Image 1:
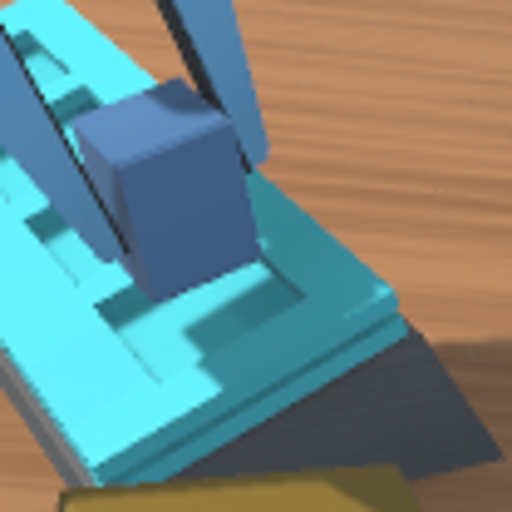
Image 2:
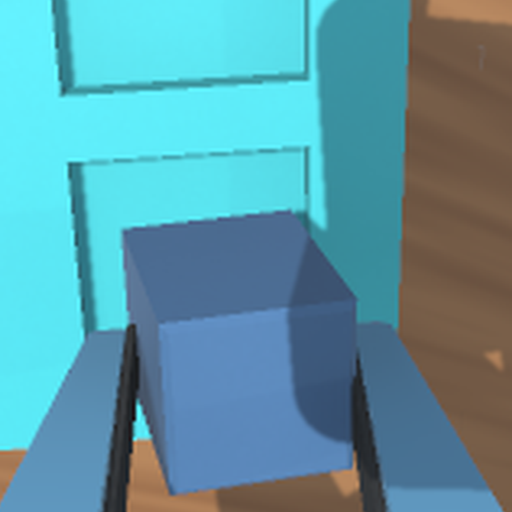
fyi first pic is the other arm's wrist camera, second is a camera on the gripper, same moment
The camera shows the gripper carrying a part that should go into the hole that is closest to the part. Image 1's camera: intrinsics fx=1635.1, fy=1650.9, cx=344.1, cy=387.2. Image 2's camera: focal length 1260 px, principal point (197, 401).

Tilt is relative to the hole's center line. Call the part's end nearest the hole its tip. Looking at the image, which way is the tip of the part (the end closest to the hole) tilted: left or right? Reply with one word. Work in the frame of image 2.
left

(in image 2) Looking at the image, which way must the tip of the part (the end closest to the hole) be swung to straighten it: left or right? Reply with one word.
right

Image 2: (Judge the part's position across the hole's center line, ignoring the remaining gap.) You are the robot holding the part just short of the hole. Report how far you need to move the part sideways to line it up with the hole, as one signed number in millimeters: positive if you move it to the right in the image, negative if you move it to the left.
-0.8 mm

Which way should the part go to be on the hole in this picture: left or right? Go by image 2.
left

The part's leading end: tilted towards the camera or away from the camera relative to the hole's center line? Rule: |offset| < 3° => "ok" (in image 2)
ok
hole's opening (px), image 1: (197, 301)
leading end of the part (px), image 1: (185, 259)
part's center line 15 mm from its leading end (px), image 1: (162, 169)
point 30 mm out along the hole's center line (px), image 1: (126, 132)
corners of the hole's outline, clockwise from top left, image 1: (92, 305), (233, 226), (307, 297), (157, 385)
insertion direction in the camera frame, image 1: [0.26, 0.72, 0.64]
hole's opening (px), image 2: (194, 267)
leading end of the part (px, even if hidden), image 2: (208, 295)
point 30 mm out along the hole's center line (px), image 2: (220, 403)
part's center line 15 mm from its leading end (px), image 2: (241, 361)
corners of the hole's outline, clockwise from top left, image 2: (67, 162), (310, 146), (310, 361), (88, 378)
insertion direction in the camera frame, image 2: [-0.08, -0.48, 0.87]
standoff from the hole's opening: 0.75 cm
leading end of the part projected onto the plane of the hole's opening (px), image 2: (202, 266)
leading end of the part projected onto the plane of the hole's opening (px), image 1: (202, 298)

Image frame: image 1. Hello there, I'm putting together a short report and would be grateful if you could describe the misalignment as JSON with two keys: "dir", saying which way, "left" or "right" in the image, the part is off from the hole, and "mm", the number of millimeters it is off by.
{"dir": "right", "mm": 0.8}

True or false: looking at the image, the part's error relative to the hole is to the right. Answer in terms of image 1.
True
